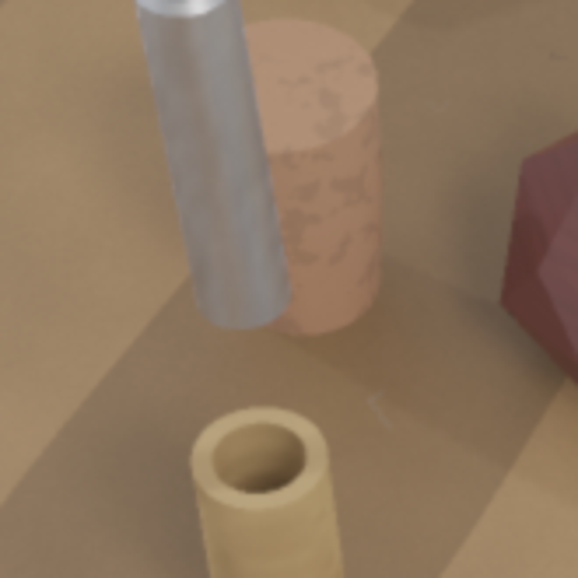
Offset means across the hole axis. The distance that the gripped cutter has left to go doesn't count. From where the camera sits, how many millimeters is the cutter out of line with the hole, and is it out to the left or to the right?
0.9 mm, to the right
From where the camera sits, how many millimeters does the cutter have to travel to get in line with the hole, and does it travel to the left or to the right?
0.9 mm, to the left
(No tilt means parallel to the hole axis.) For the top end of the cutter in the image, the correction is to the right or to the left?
right
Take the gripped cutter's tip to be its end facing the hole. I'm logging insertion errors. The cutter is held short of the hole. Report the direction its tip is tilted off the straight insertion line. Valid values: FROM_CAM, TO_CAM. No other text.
TO_CAM
